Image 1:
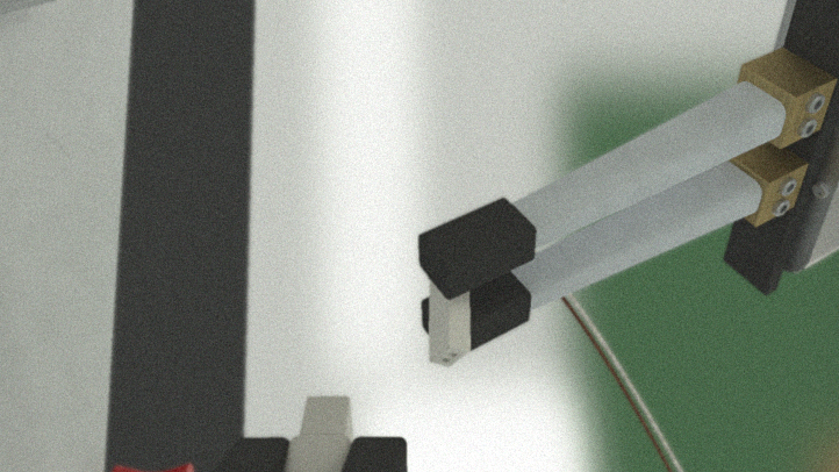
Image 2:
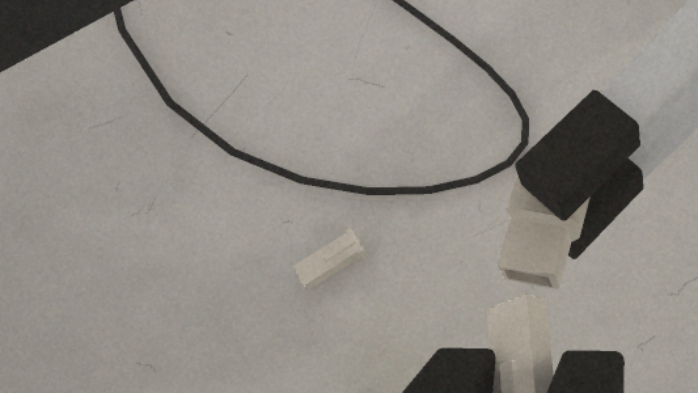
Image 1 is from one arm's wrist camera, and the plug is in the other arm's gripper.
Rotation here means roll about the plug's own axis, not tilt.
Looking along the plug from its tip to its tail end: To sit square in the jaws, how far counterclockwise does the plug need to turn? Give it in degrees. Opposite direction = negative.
31
